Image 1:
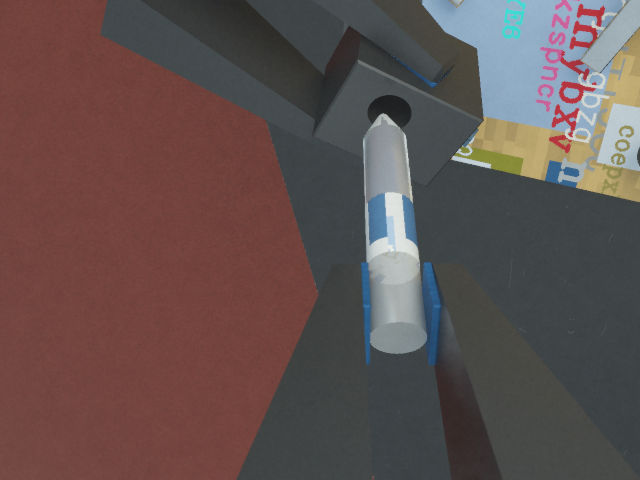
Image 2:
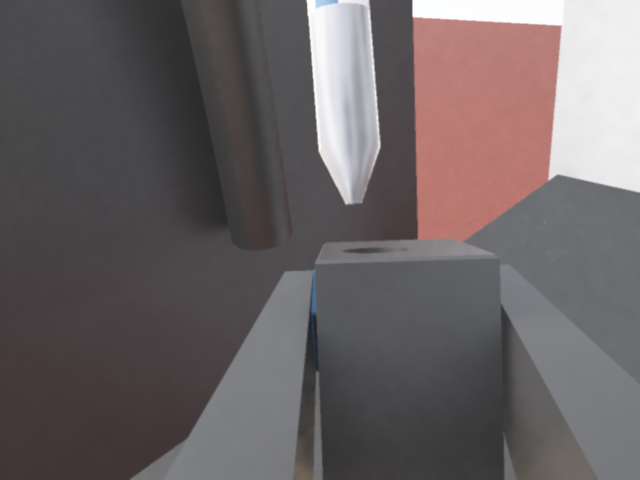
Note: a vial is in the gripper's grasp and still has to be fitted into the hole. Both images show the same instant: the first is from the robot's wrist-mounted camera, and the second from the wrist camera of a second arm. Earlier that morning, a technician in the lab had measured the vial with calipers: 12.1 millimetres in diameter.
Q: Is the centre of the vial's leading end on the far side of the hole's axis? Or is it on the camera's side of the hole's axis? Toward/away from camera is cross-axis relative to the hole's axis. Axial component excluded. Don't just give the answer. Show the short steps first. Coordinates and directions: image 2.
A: Image 2: tip at (353, 203), hole at (375, 250)
Image 1: tip at (383, 117), hole at (389, 113)
Let g be the gap along the axis, d the offset away from image 2's camera, and s the offset to the right in image 2
s ≈ -4.0 mm
In image 2 it looks 9.3 mm out along the axis: 1.0 g + 0.09 d = 9.3
In image 1 it looks -1.7 mm across the axis (right is positive): 0.88 d - 0.47 s = -1.7
Solving: g = 9.7 mm, d = -4.1 mm
Answer: Camera's side
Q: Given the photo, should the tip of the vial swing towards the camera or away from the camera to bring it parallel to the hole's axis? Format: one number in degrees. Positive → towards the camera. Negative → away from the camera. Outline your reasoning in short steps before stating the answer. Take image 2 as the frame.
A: If it were straight, the vial would be seen about 89° from end-on
It's seen about 94° from end-on
Its tail end leans 94 - 89 = 5° away from the camera, so its tip points towards the camera
Answer: -5
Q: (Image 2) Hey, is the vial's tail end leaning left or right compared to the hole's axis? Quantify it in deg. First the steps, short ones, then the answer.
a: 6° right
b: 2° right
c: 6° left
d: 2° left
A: Tip at (353, 203)
30 mm back along its center line: (342, 53)
If it were straight, that would be at (348, 49)
The difference has a component of 6.7 px left
At about 5.08 px/mm, that's 6.7 / 5.08 = 1.3 mm
Its tail end leans asin(1.3 / 30) = 2° that way, so its tip points right
Answer: d
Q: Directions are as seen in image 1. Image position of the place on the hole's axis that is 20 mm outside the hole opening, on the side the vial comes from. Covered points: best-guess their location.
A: (386, 155)
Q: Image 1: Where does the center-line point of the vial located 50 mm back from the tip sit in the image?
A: (391, 246)
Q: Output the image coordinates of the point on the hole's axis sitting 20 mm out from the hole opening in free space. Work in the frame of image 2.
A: (372, 151)
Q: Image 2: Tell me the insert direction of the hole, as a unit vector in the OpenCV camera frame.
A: [0.04, 1.00, 0.05]
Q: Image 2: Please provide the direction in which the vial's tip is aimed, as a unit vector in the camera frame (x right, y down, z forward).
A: [0.07, 1.00, -0.03]
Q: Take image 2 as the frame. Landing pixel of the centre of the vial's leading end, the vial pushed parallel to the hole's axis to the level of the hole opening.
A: (355, 252)
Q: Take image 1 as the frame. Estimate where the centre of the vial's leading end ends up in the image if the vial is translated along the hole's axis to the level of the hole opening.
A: (384, 98)
